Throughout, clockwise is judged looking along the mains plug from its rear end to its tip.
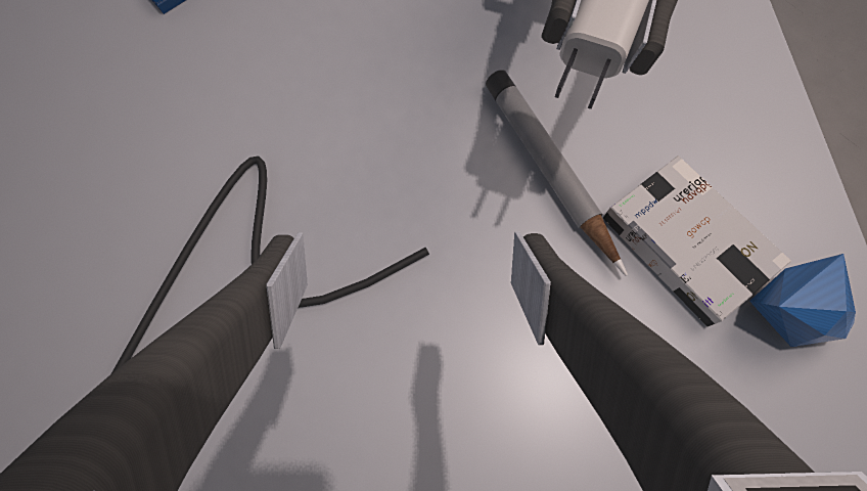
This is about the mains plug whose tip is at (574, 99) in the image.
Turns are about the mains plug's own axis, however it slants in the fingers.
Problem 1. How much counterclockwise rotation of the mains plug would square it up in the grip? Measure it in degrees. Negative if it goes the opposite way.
8.4
